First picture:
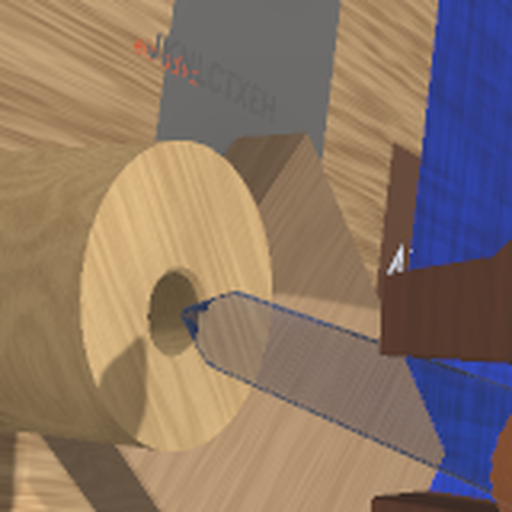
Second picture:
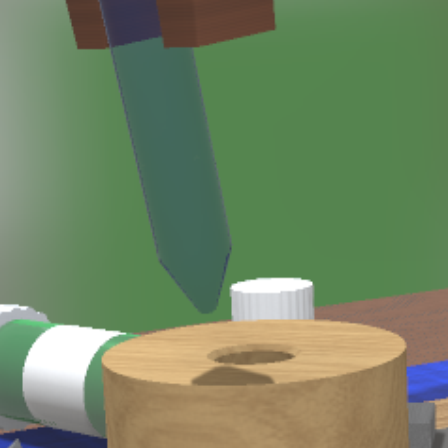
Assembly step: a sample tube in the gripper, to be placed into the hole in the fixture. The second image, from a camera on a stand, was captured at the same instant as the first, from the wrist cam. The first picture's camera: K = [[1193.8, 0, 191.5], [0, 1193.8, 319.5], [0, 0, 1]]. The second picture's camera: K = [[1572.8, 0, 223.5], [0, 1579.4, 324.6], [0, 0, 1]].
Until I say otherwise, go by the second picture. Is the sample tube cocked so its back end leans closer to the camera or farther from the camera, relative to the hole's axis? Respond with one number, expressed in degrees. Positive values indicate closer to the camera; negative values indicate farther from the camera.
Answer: 19
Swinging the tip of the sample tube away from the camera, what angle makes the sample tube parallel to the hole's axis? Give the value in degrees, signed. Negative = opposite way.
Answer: -19
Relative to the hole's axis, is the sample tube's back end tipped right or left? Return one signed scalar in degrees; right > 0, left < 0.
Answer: -8
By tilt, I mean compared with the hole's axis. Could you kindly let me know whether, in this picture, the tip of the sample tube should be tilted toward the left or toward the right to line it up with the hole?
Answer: The tip should be tilted toward the left.
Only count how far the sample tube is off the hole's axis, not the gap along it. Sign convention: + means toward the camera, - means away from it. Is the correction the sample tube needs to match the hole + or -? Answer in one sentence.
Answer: The correction is -.
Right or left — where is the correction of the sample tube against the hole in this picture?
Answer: Right
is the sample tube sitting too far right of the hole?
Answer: no
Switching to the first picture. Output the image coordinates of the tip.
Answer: (189, 314)
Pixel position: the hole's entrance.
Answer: (178, 314)
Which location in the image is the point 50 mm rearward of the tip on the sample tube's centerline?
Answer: (431, 412)
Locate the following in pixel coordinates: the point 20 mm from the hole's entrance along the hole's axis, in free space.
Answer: (284, 319)
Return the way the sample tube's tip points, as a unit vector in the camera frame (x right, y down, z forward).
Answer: [-0.56, -0.23, 0.79]
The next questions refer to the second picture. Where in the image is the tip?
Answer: (207, 308)
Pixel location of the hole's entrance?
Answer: (254, 353)
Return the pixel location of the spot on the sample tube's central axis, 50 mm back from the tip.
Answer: (142, 6)
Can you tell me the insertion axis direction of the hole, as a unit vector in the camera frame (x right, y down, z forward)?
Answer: [0.05, 0.98, 0.19]
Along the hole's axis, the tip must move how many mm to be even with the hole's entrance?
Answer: 8.6 mm
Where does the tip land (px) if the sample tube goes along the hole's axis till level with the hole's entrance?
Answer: (210, 362)
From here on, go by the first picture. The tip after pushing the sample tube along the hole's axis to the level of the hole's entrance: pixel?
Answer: (145, 312)
